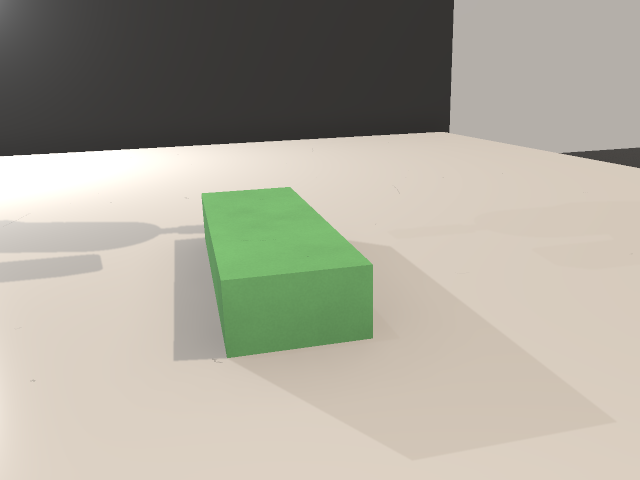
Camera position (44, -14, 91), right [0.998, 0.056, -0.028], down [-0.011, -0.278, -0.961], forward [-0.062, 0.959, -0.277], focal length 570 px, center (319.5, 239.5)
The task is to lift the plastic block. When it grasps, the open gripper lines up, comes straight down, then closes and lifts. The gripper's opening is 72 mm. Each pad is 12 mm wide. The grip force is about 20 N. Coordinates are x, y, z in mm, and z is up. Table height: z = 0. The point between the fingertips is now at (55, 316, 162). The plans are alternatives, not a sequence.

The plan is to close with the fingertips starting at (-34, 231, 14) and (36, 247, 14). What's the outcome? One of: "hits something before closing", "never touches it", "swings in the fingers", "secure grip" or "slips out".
secure grip

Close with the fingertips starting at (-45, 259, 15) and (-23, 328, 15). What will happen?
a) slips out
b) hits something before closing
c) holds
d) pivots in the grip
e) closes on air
a

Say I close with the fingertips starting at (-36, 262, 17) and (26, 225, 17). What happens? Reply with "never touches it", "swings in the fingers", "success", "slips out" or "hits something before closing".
hits something before closing
